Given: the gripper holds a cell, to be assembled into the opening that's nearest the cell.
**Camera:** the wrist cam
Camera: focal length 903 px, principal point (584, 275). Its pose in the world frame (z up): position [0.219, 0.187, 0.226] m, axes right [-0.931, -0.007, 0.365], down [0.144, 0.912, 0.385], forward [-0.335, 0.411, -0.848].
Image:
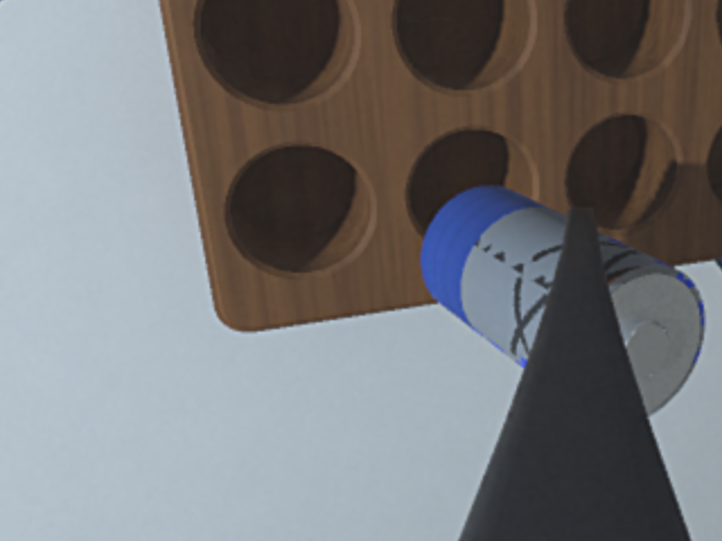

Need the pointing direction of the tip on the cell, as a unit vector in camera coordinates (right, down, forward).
[-0.56, -0.31, 0.77]
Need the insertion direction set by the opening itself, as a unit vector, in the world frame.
[0.00, 0.00, -1.00]
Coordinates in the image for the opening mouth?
(474, 192)
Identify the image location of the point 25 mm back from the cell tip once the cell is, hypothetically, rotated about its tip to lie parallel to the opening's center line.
(522, 304)
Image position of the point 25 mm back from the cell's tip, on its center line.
(551, 293)
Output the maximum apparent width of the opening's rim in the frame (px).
127
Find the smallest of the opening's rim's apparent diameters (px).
117
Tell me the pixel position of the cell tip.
(482, 250)
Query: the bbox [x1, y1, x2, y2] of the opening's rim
[410, 130, 534, 251]
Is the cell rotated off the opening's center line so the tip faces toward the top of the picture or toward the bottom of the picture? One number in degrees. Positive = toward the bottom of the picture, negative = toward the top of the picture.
+2
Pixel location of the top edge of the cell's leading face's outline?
(478, 186)
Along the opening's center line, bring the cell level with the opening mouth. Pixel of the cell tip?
(442, 197)
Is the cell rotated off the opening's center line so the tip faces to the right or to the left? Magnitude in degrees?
13 degrees left
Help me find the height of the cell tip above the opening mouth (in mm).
33.1
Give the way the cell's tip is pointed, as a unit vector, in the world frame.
[0.22, 0.04, -0.98]
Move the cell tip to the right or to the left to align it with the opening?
Right
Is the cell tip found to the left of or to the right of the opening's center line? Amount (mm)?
7.2 mm left
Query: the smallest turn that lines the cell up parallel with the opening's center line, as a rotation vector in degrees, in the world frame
[-2, 13, 0]
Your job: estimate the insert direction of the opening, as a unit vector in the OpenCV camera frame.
[-0.36, -0.39, 0.85]
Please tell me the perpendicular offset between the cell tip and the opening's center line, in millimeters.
7.2
